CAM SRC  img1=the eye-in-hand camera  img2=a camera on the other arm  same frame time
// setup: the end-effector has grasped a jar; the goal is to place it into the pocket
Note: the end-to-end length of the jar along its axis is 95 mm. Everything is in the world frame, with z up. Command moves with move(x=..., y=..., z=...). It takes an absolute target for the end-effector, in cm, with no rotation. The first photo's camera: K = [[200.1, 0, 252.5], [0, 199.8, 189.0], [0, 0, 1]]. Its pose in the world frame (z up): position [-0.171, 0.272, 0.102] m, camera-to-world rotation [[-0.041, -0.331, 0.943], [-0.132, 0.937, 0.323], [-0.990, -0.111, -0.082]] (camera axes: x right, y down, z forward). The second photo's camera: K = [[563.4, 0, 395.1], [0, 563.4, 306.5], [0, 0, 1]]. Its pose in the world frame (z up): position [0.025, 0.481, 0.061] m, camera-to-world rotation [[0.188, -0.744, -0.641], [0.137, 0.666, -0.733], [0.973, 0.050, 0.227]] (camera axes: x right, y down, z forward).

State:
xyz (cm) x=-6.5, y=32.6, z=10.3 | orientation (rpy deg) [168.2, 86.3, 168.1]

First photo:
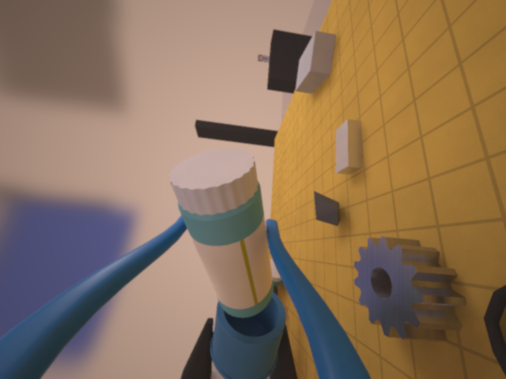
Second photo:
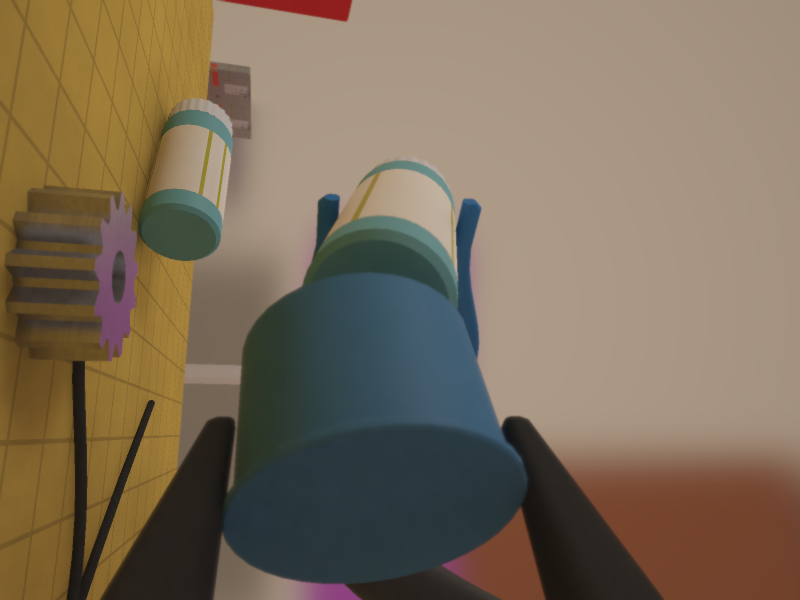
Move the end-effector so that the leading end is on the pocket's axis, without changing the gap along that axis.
move(x=-6.6, y=32.6, z=9.7)
